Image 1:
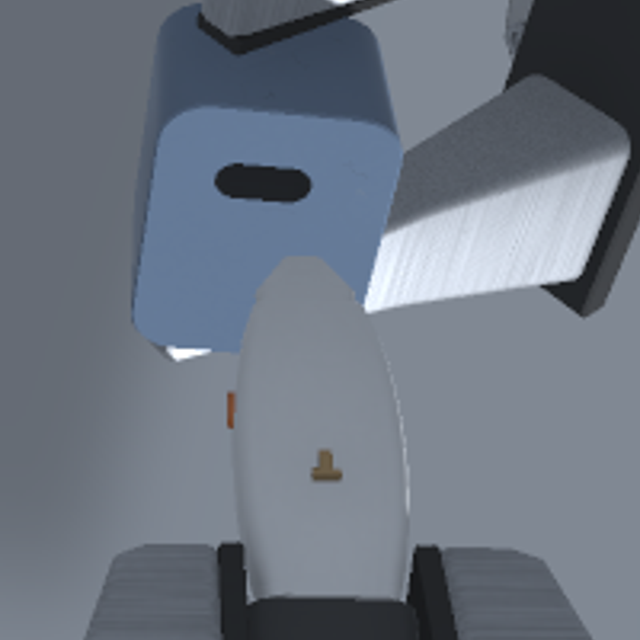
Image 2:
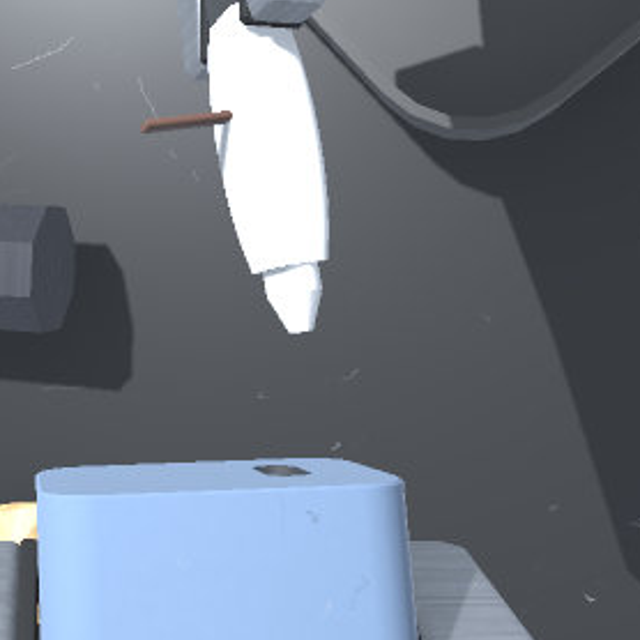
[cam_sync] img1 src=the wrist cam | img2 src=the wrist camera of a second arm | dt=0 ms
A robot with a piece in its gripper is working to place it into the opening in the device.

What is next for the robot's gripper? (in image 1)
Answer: Swing the piece's back end 6 deg to the near side, pivoting on its leading end. Twist it 6 deg clockwise, as seen from its back end. Move the piece 0.0026 m left and 0.0016 m to the far side. Then slide it straight in.
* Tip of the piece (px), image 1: (302, 261)
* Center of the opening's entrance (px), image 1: (263, 183)
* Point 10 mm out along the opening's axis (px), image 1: (269, 262)
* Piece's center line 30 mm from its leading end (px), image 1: (331, 622)
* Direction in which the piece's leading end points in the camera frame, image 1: [0.02, -0.63, 0.77]
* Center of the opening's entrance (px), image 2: (280, 470)
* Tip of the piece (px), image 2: (301, 331)
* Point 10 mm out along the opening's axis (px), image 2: (272, 355)
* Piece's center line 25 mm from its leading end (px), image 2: (250, 61)
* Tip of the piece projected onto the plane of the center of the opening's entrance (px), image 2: (311, 472)
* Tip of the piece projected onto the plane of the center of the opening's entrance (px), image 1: (291, 166)
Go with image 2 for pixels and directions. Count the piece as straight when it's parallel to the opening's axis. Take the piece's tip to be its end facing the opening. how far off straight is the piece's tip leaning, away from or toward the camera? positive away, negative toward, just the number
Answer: +2°
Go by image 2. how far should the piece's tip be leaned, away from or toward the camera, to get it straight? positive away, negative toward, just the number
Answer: -2°
